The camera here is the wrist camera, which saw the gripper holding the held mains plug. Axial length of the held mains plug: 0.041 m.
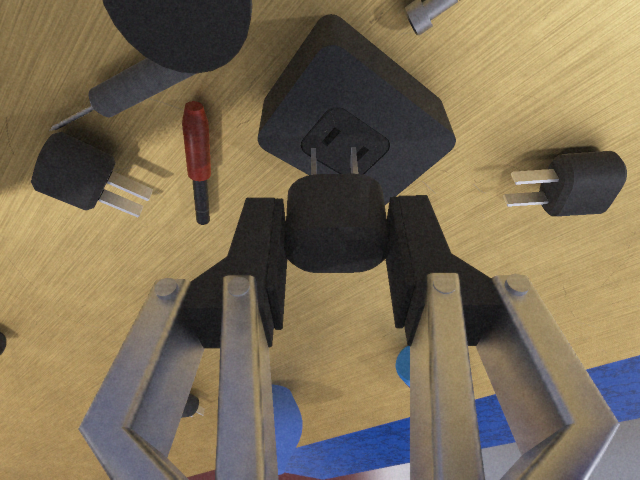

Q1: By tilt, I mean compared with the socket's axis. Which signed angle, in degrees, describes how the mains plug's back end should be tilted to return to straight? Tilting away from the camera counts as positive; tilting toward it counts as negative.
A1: -2°

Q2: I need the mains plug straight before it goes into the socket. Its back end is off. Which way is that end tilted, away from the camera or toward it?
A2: Away from the camera.

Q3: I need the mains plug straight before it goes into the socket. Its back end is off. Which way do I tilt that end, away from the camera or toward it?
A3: Toward the camera.

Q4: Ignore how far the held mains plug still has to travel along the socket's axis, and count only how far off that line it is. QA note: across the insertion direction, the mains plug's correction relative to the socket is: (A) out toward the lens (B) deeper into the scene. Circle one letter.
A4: B

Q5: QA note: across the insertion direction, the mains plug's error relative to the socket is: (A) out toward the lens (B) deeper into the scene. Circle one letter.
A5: A

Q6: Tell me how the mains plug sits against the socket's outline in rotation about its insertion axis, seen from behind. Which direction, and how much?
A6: Counterclockwise, 37 degrees

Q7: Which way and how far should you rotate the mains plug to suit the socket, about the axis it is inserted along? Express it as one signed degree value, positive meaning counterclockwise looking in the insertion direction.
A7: -37°

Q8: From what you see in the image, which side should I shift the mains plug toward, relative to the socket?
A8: The right

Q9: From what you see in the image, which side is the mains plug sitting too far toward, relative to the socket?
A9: The left
